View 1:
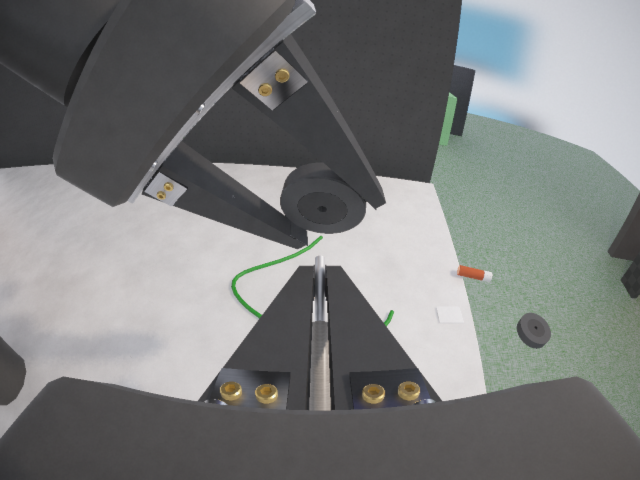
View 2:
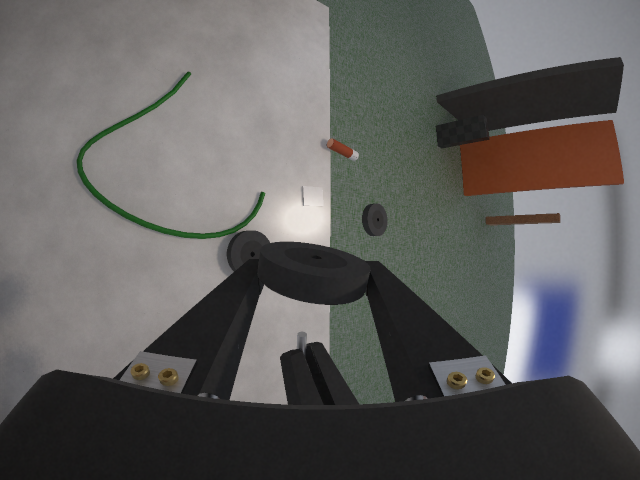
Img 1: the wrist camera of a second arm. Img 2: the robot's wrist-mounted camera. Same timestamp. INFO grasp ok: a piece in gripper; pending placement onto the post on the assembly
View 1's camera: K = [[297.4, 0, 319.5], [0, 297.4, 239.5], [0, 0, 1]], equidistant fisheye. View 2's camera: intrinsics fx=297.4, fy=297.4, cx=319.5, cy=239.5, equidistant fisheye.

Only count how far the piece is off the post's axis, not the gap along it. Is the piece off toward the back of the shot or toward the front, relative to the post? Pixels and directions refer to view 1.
Toward the front
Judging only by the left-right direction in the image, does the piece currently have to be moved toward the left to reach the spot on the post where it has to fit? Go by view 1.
Yes
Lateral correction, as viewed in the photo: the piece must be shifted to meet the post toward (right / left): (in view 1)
Left
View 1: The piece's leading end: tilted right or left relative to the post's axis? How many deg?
7° left
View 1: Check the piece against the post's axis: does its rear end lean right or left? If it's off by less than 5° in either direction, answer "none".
Right
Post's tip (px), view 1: [319, 258]
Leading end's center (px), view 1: [322, 209]
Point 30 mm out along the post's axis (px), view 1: [319, 212]
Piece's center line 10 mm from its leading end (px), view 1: [324, 196]
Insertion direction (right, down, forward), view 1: [0.00, 0.82, -0.57]
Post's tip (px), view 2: [302, 334]
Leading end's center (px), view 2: [311, 281]
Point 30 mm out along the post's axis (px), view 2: [305, 280]
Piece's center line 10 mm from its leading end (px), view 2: [315, 260]
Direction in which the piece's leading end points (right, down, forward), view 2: [-0.18, 0.96, 0.21]
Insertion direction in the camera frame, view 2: [-0.07, 0.96, 0.28]
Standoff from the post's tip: 30.3 mm
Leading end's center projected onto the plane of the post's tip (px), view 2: [307, 336]
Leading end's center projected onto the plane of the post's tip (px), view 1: [322, 255]
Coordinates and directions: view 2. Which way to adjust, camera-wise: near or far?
Far.
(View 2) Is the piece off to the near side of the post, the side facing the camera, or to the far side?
near
